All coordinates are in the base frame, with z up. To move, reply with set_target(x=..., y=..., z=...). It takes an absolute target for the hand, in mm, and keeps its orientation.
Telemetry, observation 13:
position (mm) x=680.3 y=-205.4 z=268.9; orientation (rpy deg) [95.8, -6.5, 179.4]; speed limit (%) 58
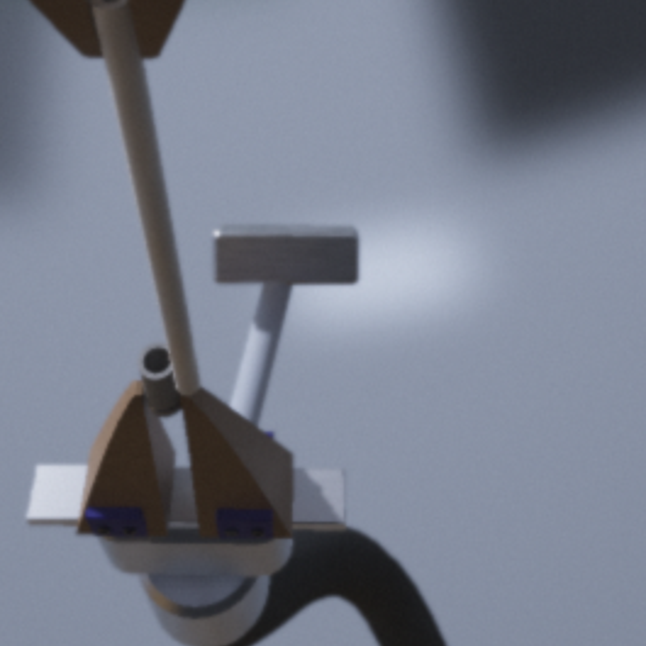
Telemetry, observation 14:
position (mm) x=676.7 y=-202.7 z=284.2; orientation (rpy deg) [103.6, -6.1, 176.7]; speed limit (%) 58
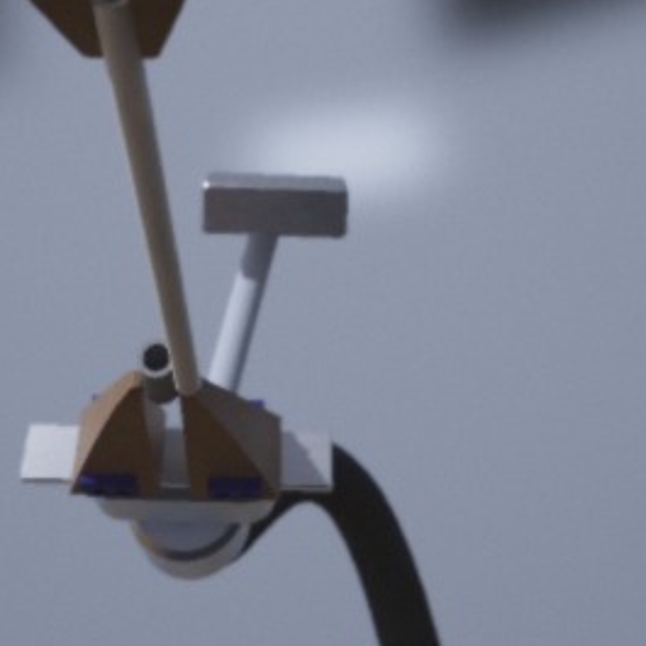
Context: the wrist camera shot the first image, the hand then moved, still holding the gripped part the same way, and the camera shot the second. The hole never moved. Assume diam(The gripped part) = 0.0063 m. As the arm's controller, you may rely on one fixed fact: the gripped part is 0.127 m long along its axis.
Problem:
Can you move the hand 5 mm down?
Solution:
set_target(x=676.7, y=-202.7, z=279.2)

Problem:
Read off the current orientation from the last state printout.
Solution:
[103.6, -6.1, 176.7]
